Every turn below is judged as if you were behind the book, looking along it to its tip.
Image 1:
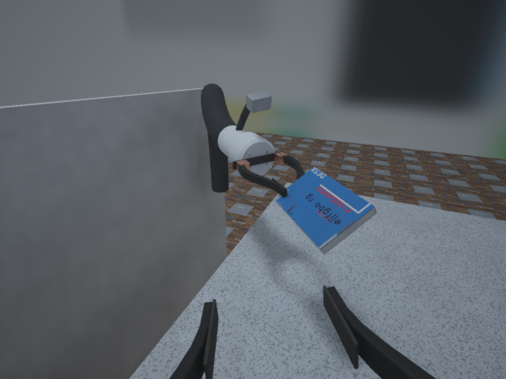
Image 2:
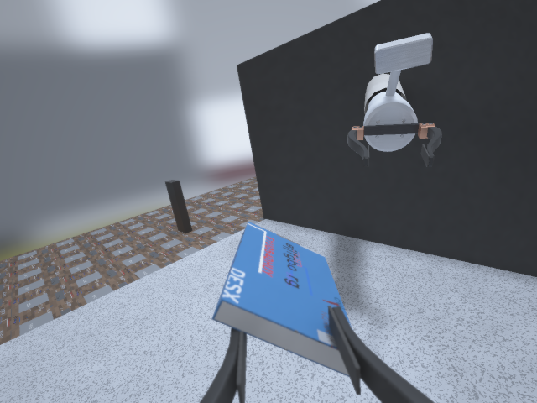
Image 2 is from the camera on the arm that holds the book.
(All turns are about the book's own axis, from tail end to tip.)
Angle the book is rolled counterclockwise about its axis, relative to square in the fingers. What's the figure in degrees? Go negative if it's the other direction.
-31

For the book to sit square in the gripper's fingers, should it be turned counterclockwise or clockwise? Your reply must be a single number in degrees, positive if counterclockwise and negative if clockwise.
31
